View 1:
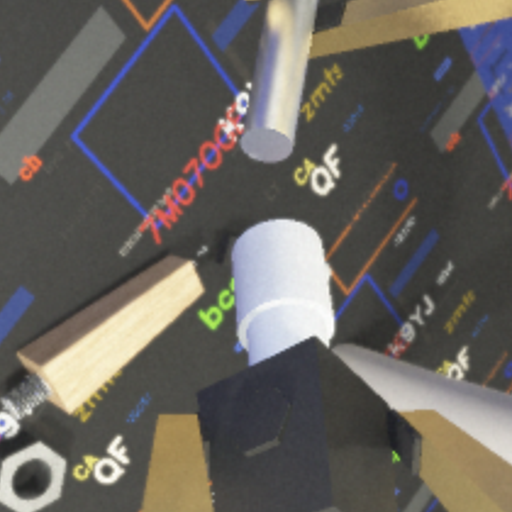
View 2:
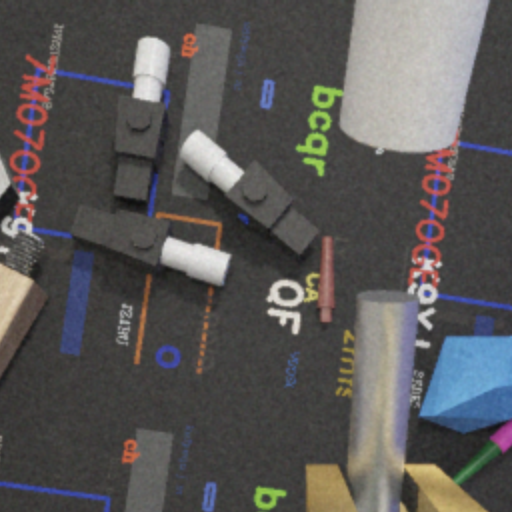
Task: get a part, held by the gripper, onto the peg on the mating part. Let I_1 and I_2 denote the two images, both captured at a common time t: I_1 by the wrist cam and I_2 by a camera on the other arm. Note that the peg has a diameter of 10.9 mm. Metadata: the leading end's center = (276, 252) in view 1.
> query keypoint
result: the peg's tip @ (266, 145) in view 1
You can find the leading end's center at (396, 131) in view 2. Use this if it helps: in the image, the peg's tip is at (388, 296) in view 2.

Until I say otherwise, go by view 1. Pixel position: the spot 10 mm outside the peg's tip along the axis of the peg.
(258, 186)
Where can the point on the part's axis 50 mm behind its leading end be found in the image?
(303, 475)
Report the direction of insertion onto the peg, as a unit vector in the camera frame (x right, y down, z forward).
[0.18, -0.94, 0.30]
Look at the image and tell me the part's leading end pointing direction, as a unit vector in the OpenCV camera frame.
[-0.04, -0.84, 0.54]
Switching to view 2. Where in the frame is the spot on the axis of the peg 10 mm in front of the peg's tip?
(392, 236)
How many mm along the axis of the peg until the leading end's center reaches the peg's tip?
25.8 mm
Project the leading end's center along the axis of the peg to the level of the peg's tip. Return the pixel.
(384, 304)
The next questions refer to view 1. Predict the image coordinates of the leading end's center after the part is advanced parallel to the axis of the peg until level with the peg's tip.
(295, 141)
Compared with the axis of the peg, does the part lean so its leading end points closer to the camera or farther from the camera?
Farther
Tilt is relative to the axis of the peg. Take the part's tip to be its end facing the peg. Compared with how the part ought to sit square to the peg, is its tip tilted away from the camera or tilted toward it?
Away from the camera
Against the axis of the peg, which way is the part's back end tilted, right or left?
Right
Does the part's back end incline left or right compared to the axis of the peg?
Right
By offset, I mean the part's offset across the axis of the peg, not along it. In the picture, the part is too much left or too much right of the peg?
Too much right
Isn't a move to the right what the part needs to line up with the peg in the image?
No
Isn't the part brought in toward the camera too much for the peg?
Yes
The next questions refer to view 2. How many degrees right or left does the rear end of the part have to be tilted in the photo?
7° left.
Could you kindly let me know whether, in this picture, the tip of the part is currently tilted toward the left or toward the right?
The tip is tilted toward the left.
